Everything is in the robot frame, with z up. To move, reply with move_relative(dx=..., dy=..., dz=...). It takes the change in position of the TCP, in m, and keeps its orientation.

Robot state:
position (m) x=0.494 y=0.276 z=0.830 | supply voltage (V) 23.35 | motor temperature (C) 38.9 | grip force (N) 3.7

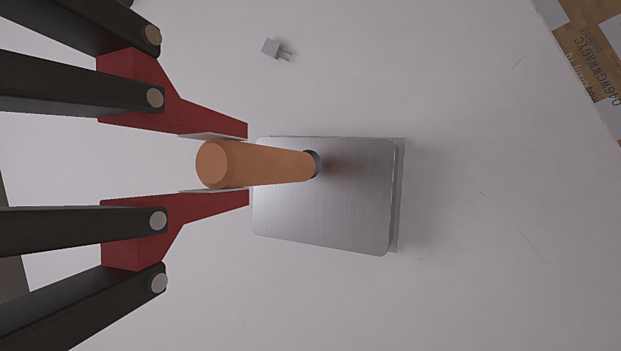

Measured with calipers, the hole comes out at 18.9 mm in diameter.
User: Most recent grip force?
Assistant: 3.7 N
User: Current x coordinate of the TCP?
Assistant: 0.494
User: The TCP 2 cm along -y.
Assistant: move_relative(dx=0.000, dy=-0.020, dz=0.000)
